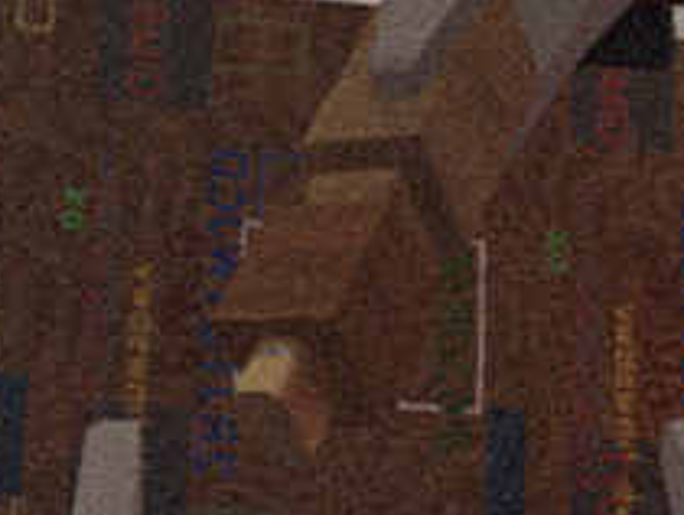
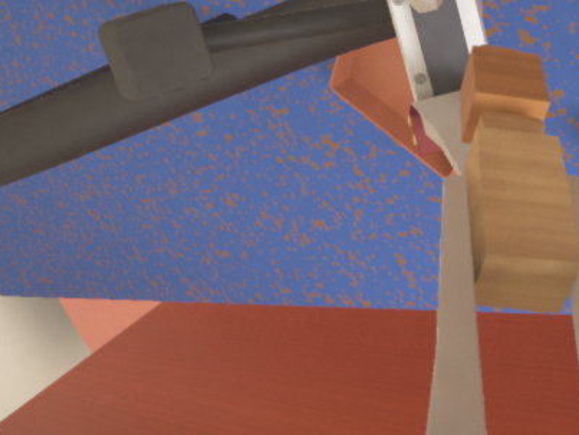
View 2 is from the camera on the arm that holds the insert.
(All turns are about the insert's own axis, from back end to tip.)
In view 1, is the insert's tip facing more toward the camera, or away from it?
toward
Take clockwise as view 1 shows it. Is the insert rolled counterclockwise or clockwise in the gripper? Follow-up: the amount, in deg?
counterclockwise, 10°
